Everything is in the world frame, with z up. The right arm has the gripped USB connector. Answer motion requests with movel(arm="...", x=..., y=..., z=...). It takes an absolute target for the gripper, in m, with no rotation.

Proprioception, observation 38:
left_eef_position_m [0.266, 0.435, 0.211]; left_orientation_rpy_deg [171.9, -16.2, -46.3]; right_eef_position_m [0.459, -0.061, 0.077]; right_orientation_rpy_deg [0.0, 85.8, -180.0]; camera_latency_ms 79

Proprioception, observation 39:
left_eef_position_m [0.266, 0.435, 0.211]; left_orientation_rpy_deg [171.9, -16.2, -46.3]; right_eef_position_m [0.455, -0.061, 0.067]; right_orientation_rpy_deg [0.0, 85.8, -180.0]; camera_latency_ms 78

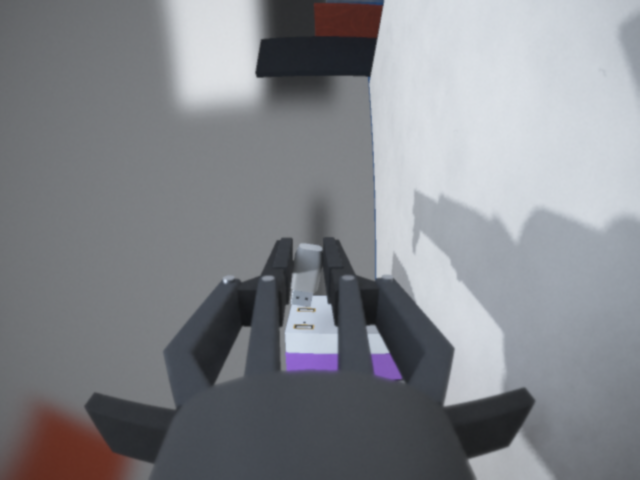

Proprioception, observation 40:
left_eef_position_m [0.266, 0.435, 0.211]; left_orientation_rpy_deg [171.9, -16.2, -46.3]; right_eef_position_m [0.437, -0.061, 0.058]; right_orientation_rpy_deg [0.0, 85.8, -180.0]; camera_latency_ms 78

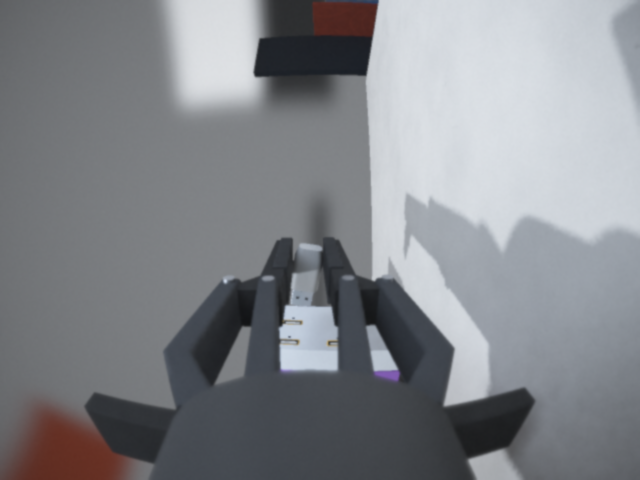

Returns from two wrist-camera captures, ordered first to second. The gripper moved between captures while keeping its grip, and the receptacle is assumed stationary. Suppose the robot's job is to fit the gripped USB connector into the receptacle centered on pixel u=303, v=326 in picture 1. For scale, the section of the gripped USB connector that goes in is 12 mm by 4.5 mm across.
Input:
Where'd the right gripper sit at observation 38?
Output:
[0.459, -0.061, 0.077]
